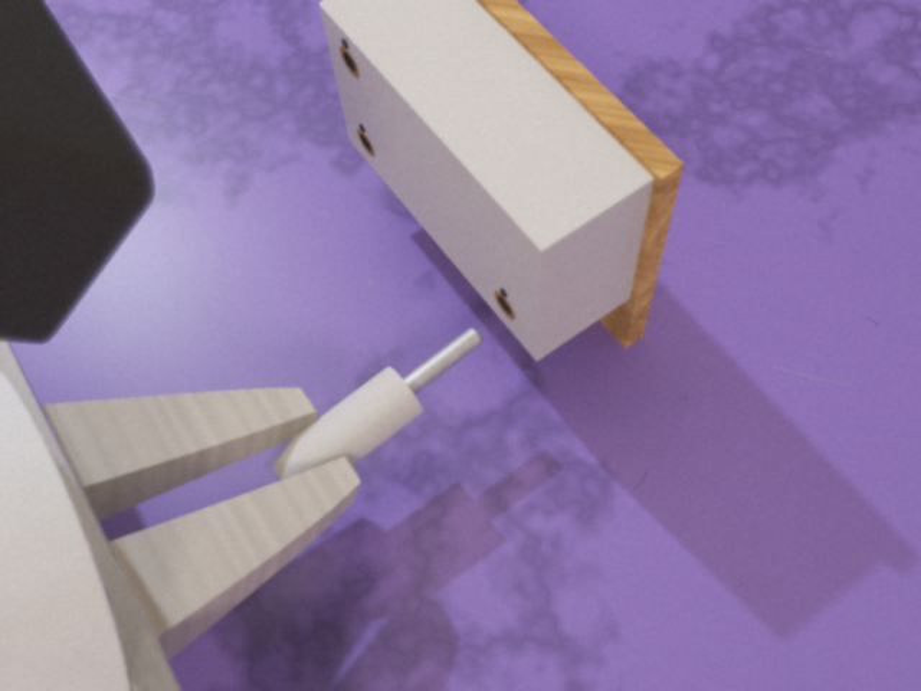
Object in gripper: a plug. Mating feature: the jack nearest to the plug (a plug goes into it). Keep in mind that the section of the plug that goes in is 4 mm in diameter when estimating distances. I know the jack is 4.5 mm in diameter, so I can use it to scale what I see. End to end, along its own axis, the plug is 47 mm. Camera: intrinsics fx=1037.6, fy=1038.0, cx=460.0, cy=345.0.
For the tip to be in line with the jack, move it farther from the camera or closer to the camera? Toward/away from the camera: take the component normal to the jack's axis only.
Closer
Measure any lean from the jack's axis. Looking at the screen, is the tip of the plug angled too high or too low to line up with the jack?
Too high
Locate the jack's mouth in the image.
[504, 305]
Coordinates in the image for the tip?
[478, 334]
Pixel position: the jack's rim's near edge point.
[507, 303]
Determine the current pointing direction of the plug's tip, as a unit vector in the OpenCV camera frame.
[0.78, -0.59, 0.21]
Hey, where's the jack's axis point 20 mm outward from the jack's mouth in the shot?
[419, 361]
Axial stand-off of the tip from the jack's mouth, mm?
6 mm
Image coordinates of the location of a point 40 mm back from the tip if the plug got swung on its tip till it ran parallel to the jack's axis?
[304, 448]
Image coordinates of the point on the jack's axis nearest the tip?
[477, 323]
